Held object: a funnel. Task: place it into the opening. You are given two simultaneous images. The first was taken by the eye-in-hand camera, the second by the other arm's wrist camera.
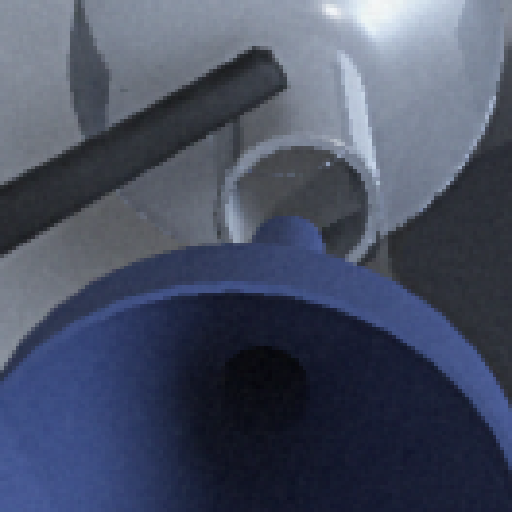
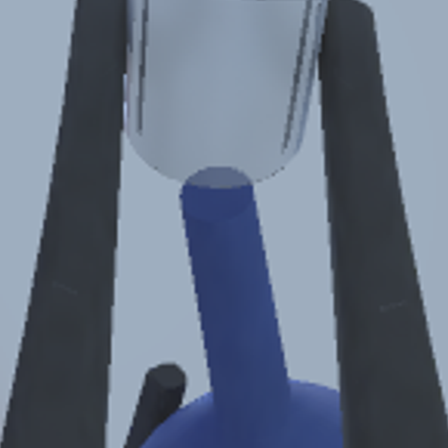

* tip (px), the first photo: [286, 250]
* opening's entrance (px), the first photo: [298, 213]
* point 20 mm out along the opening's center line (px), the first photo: [305, 287]
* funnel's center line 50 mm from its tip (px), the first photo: [261, 402]
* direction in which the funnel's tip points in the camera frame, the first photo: [0.15, -0.50, 0.85]
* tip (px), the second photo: [216, 193]
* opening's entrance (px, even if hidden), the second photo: [213, 123]
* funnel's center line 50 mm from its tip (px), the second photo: [255, 416]
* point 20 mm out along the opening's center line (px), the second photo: [201, 231]
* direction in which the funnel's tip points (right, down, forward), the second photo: [-0.20, -0.66, -0.72]
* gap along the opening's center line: 10.8 mm
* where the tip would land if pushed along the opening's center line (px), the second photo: [223, 132]
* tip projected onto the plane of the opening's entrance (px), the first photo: [283, 211]

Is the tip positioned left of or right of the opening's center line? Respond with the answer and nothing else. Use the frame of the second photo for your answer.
right

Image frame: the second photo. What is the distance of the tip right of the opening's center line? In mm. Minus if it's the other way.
1.3

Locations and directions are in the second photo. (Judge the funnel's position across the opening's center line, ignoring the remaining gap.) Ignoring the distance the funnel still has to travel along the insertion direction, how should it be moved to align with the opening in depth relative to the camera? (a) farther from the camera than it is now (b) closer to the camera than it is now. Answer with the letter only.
a

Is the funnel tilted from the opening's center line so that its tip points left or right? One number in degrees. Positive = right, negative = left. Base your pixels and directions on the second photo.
-11
